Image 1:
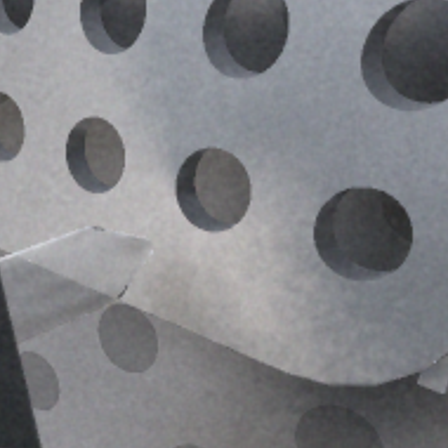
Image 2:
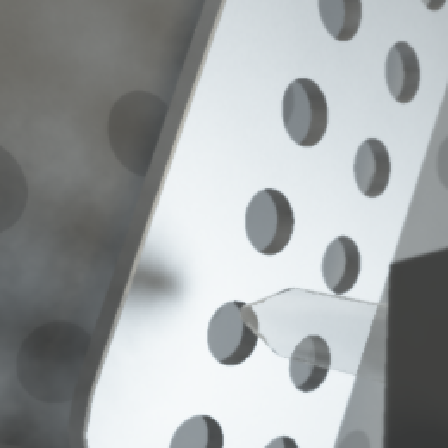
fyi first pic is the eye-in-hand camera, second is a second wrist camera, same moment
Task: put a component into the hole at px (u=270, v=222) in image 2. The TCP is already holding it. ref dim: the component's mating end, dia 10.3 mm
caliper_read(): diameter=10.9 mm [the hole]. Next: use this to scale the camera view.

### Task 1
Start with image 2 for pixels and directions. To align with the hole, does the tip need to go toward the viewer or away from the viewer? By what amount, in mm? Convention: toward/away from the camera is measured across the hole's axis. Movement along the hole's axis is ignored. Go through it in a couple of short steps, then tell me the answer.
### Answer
Image 2: tip at (246, 313), hole at (270, 222)
Image 1: tip at (144, 247), hole at (94, 155)
Let g be the gap along the axis, d the offset away from image 2's camera, and s the offset downward in image 2
s ≈ 14.6 mm
In image 2 it looks -2.5 mm out along the axis: 0.69 g + 0.72 d - 0.06 s = -2.5
In image 1 it looks 13.2 mm across the axis (down is positive): -0.97 d + 0.24 s = 13.2
Solving: g = 8.1 mm, d = -10.0 mm
Final answer: 10.0 mm away

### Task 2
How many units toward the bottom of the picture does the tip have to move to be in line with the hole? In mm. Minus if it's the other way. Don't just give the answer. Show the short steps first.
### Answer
Tip at (246, 313), hole at (270, 222)
Gap along the axis ≈ 8.2 mm
Pushed straight in, it lands at (209, 305)
Its miss has a component of 92.4 px toward the bottom of the picture
Scale that way ≈ 6.32 px/mm
Offset = 92.4 / 6.32 = 14.6 mm
Final answer: -14.6
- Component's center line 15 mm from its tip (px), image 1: (64, 279)
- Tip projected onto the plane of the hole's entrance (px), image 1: (185, 230)
